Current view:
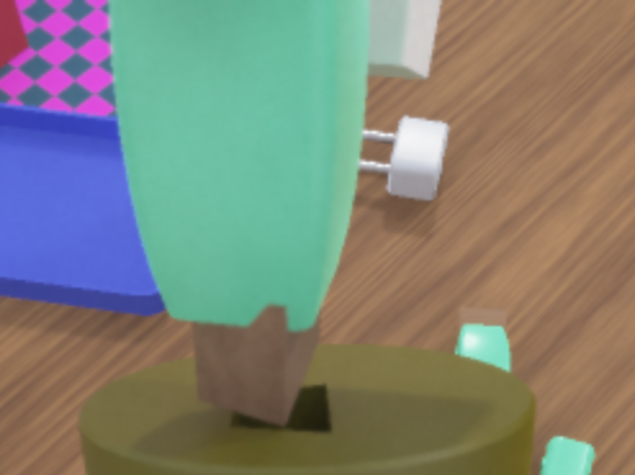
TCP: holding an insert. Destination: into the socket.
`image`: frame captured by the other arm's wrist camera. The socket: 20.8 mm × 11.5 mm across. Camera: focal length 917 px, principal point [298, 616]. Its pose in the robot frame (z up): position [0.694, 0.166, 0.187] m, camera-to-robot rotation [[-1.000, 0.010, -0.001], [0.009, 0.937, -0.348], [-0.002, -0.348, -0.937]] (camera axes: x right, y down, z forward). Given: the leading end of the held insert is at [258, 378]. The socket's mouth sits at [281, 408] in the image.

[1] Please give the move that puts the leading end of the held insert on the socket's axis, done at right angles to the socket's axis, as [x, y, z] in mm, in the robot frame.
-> [-2.5, 0.0, 0.1]
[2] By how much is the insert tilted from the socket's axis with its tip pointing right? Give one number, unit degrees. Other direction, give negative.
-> -2
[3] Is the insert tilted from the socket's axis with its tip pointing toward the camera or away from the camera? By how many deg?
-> away, 15 degrees
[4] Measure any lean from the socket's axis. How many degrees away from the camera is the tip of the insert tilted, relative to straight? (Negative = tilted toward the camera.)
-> 15°
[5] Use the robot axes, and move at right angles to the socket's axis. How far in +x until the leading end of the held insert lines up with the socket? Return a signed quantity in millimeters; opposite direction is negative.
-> -2.5
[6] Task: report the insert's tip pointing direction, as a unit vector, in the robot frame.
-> [0.01, 0.43, -0.90]
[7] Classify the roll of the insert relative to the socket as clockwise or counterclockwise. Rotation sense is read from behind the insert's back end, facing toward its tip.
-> clockwise
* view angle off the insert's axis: 61 degrees
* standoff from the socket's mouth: 3.6 mm
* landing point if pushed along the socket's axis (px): [260, 409]
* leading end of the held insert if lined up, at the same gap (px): [279, 378]
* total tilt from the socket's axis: 15 degrees
